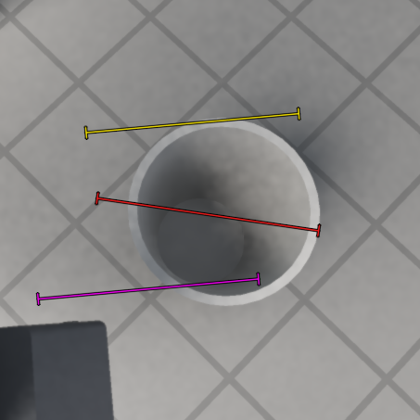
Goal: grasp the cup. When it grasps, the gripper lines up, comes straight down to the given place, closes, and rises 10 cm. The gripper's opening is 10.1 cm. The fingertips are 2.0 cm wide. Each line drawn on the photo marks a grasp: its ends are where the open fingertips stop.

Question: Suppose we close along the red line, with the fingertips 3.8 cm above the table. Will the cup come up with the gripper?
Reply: Yes
